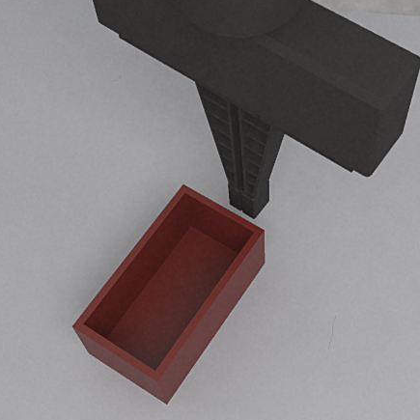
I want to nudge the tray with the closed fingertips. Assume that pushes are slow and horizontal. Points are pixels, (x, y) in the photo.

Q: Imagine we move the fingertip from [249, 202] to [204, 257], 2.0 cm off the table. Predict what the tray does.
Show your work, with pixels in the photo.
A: In the photo, it goes mostly down.
The center of mass is at [175, 295].
The push's line passes through the center of mass.
Pushing down, through the center of mass, slides it with almost no turn.
Answer: It slides along with almost no turn.
